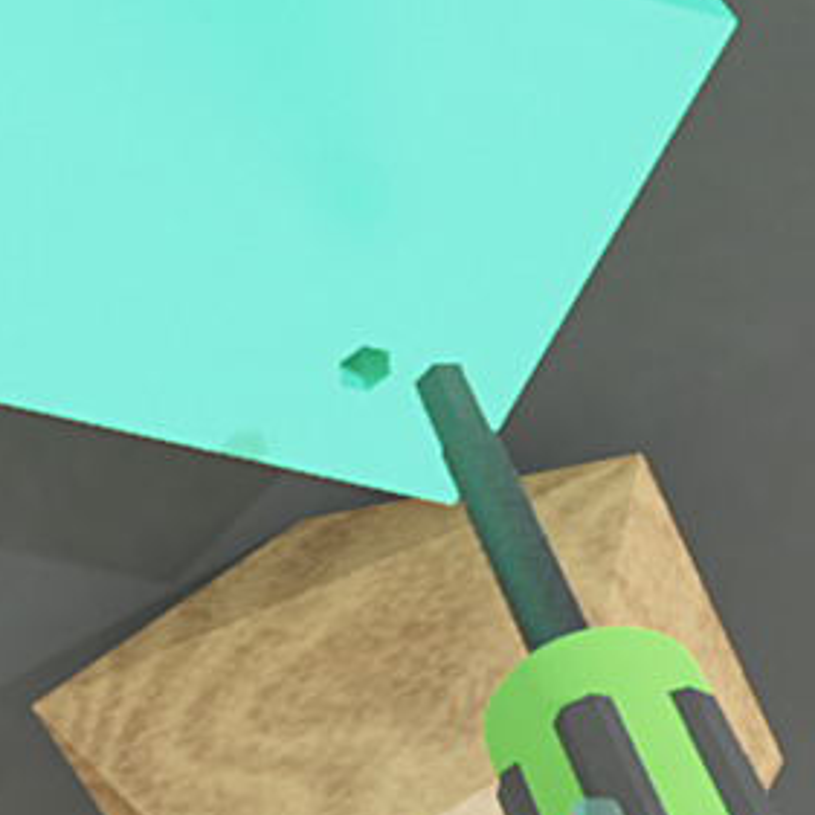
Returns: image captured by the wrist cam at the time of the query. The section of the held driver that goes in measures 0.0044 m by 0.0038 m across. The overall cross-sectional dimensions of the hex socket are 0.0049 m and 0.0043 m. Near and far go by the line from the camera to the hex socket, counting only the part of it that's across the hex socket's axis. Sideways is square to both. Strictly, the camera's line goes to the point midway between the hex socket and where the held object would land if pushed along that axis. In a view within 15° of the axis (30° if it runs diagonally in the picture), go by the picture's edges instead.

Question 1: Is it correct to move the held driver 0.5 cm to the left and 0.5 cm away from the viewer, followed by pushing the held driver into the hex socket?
Not yet. Turn the held driver 13° clockwise, as seen from its rear end. Then make that move, and guide it straight in.
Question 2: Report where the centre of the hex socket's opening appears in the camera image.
(365, 368)
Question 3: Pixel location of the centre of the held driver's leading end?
(439, 381)
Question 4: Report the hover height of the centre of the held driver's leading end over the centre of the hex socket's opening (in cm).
1.4
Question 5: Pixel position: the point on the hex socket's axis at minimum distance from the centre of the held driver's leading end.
(401, 455)
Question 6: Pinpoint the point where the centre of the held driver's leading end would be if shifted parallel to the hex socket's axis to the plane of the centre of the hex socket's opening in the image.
(400, 296)
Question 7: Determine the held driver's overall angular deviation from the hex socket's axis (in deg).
0
